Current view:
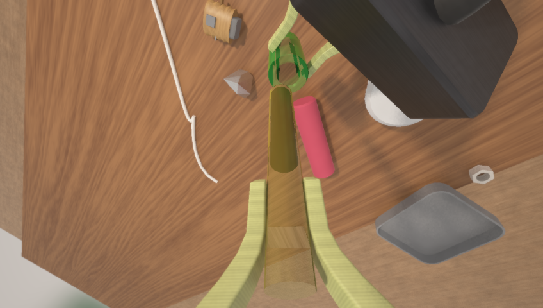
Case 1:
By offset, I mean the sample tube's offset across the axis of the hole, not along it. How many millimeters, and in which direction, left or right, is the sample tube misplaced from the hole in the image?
5.2 mm, left

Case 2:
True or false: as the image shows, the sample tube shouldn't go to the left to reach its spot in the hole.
True
